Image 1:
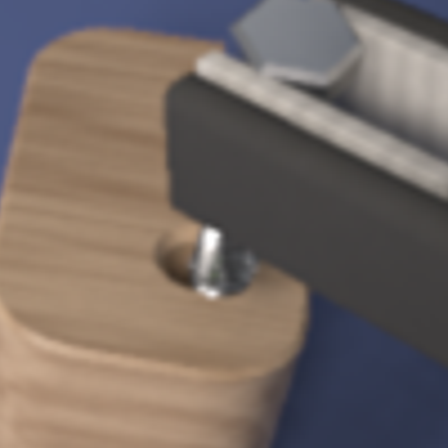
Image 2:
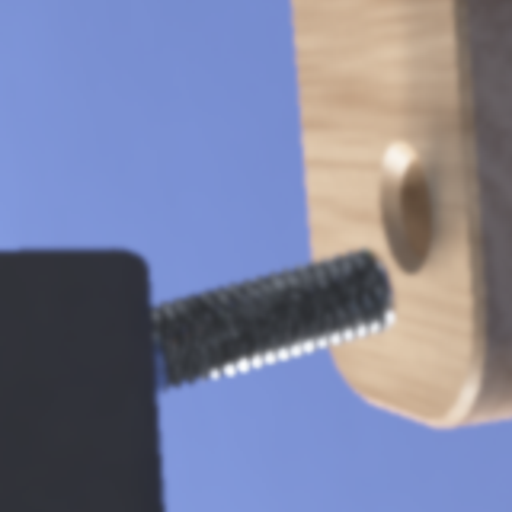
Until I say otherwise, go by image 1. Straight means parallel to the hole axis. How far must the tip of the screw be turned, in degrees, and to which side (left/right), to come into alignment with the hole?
2 degrees, right

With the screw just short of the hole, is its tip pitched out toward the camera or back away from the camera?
Back away from the camera

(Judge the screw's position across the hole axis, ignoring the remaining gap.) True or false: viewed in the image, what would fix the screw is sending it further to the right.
False

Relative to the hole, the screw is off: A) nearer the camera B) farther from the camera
A

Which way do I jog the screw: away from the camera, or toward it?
away

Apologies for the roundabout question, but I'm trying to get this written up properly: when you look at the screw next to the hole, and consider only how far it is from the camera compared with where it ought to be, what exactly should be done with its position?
Move it farther from the camera
